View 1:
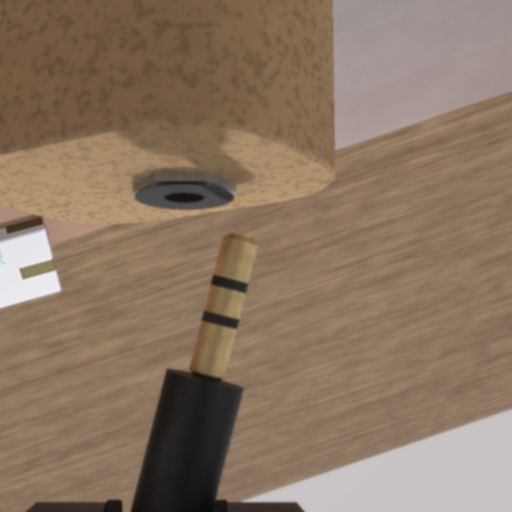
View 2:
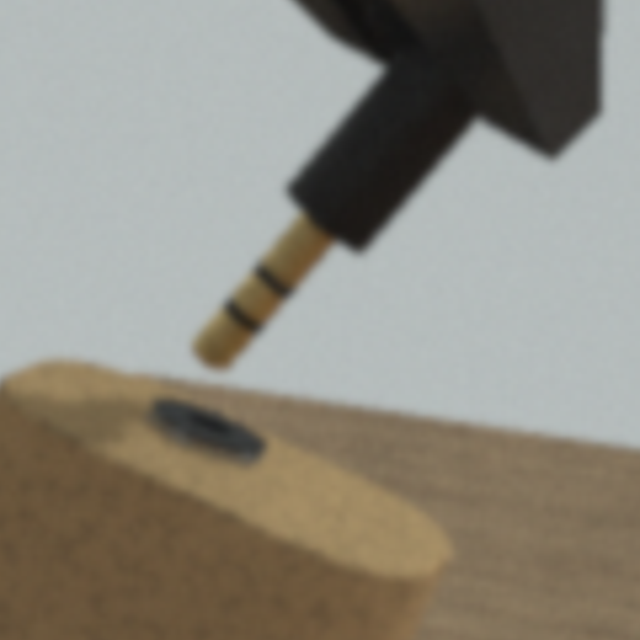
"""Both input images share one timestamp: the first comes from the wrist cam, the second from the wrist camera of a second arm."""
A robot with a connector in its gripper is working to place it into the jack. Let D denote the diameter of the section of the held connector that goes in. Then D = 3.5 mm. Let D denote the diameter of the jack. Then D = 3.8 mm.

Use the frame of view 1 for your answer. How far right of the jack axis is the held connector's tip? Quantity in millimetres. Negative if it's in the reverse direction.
+5
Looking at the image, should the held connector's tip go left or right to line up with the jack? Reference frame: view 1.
Left
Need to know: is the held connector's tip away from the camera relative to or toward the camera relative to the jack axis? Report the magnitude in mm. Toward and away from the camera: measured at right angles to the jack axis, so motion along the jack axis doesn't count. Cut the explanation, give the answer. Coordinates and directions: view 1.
3 mm away
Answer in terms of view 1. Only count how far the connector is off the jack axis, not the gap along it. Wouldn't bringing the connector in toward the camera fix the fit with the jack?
Yes
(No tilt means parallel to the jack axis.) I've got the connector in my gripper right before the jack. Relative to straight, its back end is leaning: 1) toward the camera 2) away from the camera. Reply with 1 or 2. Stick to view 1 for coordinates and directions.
2
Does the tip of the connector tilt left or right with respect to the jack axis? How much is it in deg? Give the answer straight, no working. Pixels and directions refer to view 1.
14 deg right
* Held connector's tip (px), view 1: (241, 236)
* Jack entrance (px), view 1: (184, 197)
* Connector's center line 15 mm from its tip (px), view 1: (202, 388)
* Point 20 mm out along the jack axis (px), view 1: (183, 412)
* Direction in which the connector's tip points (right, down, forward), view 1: [0.25, -0.97, -0.02]
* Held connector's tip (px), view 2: (205, 360)
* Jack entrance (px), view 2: (209, 424)
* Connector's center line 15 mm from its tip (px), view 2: (333, 209)
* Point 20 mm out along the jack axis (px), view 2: (314, 175)
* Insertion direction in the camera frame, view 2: [-0.36, 0.88, 0.29]
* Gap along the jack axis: 3 mm
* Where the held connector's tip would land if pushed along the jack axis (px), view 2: (190, 398)
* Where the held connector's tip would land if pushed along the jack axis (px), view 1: (241, 204)
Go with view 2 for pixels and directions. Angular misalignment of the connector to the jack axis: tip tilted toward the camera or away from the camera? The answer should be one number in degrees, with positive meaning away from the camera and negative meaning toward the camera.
+3
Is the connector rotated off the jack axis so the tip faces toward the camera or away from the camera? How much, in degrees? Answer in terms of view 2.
3 deg away
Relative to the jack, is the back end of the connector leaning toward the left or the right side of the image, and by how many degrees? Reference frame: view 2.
Toward the right side, 17 degrees
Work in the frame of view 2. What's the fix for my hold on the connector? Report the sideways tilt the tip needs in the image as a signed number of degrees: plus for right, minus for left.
17°
